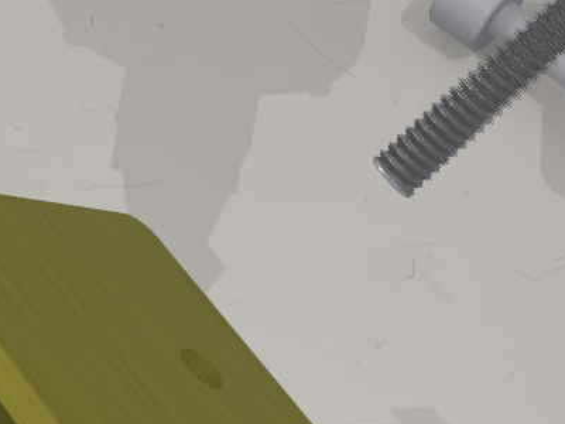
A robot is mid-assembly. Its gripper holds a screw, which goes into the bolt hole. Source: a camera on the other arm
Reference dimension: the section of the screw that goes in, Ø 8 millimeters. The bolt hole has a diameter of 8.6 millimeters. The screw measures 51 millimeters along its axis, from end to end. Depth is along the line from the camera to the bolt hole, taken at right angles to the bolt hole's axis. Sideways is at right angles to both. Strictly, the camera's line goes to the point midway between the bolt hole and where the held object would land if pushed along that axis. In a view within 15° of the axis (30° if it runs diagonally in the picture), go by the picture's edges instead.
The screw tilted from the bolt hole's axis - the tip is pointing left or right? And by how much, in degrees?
left, 4°
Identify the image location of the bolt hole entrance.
x=201, y=368
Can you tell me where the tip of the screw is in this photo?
x=390, y=178
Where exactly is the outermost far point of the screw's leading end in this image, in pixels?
x=392, y=175
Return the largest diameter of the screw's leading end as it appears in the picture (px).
54 px
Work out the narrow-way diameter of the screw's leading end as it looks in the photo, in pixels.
8 px
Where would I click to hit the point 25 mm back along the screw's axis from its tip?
x=539, y=43
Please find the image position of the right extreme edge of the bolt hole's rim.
x=221, y=387
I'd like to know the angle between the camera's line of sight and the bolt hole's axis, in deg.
69°
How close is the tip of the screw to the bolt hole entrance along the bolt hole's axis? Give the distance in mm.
39.5 mm
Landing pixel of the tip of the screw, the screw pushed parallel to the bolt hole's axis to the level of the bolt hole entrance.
x=206, y=370
